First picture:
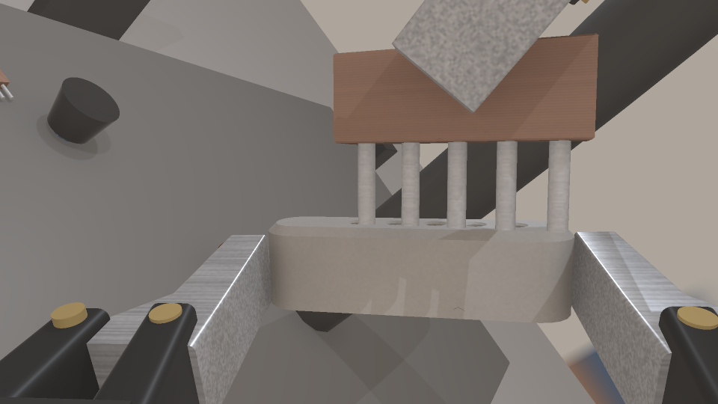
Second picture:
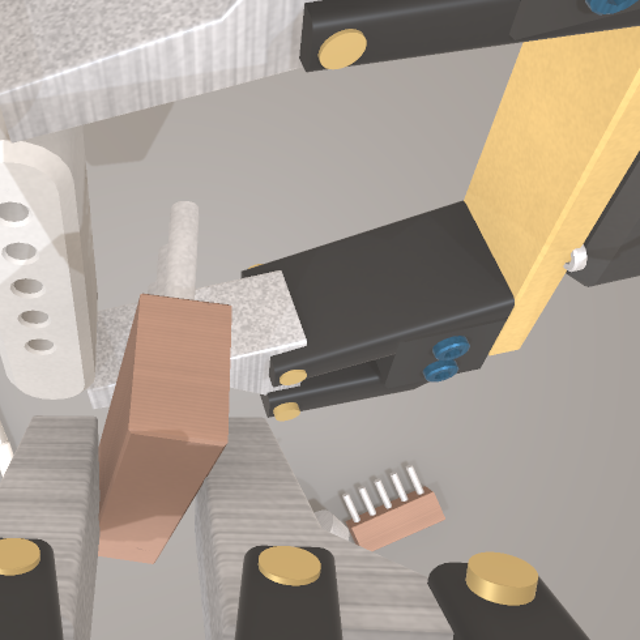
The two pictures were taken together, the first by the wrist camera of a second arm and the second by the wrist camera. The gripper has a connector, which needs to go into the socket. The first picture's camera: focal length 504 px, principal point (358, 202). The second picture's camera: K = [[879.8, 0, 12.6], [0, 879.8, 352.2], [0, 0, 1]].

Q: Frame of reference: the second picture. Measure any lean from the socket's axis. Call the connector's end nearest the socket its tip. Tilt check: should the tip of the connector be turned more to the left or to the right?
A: left
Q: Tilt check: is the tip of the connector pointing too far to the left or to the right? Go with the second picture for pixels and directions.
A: right
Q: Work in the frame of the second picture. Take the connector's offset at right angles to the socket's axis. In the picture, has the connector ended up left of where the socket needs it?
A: No
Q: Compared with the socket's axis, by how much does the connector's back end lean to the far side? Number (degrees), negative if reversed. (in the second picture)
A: 0
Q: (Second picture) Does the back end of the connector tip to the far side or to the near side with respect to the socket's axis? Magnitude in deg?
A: 0°
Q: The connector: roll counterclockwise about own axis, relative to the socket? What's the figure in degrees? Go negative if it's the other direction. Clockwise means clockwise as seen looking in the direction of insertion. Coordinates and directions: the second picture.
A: -9
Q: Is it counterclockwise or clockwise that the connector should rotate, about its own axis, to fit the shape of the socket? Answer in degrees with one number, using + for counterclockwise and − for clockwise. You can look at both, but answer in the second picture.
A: 9
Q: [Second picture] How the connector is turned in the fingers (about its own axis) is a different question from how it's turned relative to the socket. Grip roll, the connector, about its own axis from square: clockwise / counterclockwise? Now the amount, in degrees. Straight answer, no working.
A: Clockwise, 9°
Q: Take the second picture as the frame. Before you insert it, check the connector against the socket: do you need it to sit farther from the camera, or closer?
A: Farther
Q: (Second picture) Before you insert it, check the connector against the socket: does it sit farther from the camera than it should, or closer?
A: Closer
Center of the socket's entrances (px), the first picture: (434, 223)
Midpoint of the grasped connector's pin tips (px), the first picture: (456, 227)
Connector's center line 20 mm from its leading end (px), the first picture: (457, 108)
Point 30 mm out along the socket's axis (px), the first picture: (435, 73)
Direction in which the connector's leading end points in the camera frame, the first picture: [0.00, 1.00, 0.08]
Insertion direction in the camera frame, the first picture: [0.02, 0.99, 0.15]
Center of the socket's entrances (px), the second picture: (28, 288)
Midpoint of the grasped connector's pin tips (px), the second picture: (160, 287)
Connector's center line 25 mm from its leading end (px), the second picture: (146, 472)
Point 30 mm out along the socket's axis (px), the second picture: (12, 500)
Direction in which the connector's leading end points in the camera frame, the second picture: [0.14, -0.87, 0.47]
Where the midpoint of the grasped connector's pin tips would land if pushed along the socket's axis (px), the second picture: (160, 269)
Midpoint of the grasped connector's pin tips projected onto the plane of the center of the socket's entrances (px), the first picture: (456, 243)
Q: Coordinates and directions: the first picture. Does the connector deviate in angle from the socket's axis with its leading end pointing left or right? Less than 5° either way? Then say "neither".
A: neither
